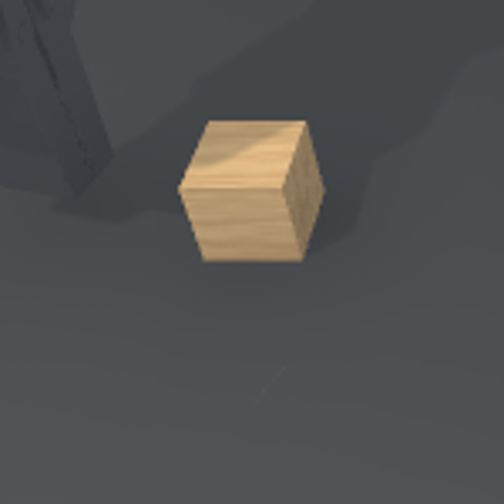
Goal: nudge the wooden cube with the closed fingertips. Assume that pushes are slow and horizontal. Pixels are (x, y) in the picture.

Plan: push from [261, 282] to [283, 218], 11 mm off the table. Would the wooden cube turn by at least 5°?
Yes
